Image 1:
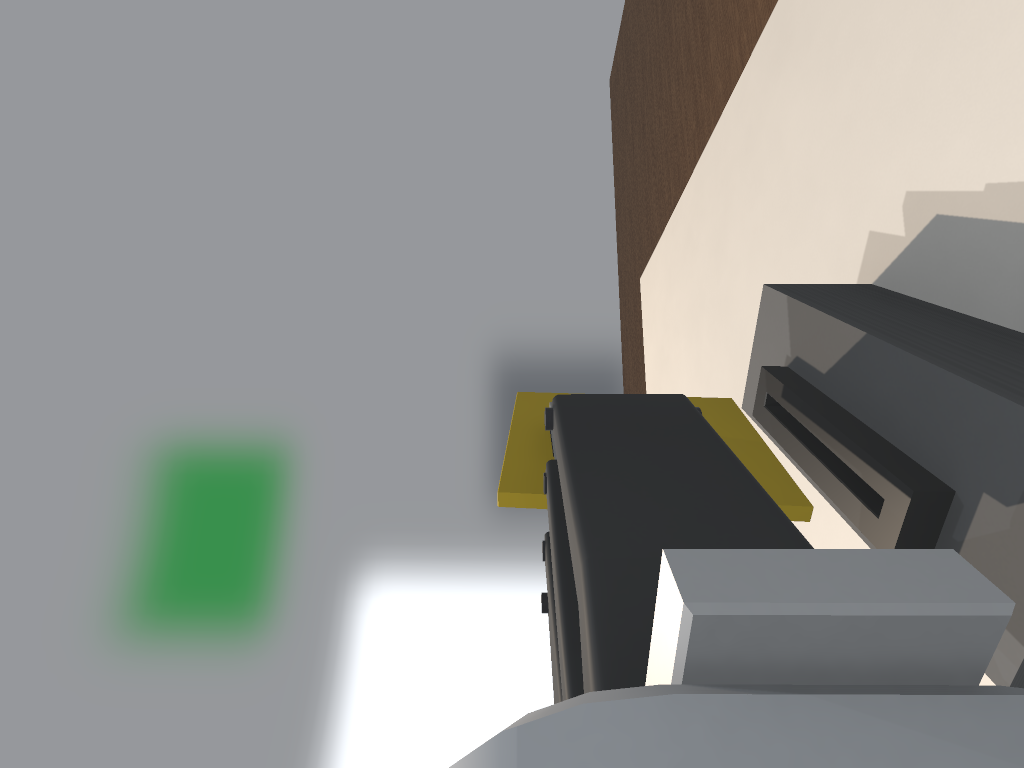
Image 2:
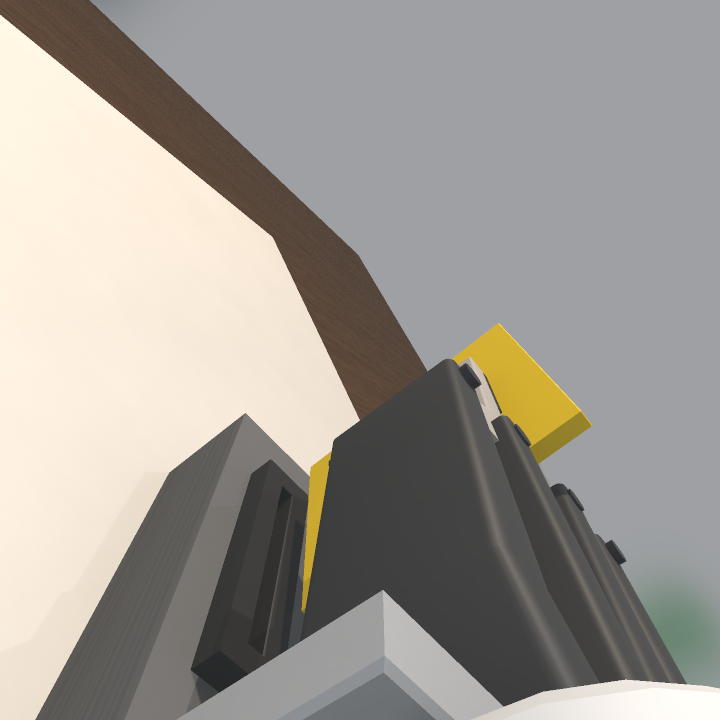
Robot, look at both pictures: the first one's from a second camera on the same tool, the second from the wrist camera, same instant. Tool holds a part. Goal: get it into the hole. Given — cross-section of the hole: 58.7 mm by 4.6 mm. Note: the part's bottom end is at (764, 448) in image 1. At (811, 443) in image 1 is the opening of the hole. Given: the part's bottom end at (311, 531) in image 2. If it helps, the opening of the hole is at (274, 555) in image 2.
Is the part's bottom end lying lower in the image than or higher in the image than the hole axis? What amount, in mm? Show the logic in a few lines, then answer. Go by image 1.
Leading end at (764, 448), hole at (811, 443)
Gap along the axis ≈ 13.4 mm
Pushed straight in, it lands at (814, 448)
Its miss has a component of 5.3 px down in the image
Scale that way ≈ 3.75 px/mm
Offset = 5.3 / 3.75 = 1.4 mm
Final answer: 1.4 mm lower
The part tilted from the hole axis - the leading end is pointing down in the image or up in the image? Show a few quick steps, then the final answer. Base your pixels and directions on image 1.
Leading end at (764, 448)
50 mm back along its center line: (576, 441)
If it were straight, that would be at (577, 447)
The difference has a component of 6.1 px up in the image
At about 3.69 px/mm, that's 6.1 / 3.69 = 1.7 mm
Its back end leans asin(1.7 / 50) = 2° that way, so its leading end points down in the image
Final answer: down
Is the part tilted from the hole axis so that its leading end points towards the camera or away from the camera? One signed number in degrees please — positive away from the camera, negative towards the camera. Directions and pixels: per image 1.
-3
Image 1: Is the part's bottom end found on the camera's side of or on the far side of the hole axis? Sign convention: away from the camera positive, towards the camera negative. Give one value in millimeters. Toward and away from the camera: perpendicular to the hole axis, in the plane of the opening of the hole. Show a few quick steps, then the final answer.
Image 1: leading end at (764, 448), hole at (811, 443)
Image 2: leading end at (311, 531), hole at (274, 555)
Let g be the gap along the axis, d the offset away from image 1's camera, and s the offset downward in image 1
s ≈ 1.4 mm
In image 1 it looks 11.2 mm out along the axis: 0.88 g + 0.48 d = 11.2
In image 2 it looks 0.3 mm across the axis (down is positive): -0.84 d - 0.55 s = 0.3
Solving: g = 13.4 mm, d = -1.3 mm
Final answer: -1.3
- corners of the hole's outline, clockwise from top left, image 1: (766, 392), (883, 499), (878, 517), (764, 405)
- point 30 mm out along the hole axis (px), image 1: (699, 442)
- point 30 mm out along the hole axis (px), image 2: (364, 493)
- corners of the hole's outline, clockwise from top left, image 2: (282, 485), (292, 495), (263, 654), (248, 642)
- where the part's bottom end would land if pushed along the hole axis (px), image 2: (272, 558)
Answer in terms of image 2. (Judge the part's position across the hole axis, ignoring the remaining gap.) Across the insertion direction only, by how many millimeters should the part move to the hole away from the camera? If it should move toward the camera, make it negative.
+1.9 mm
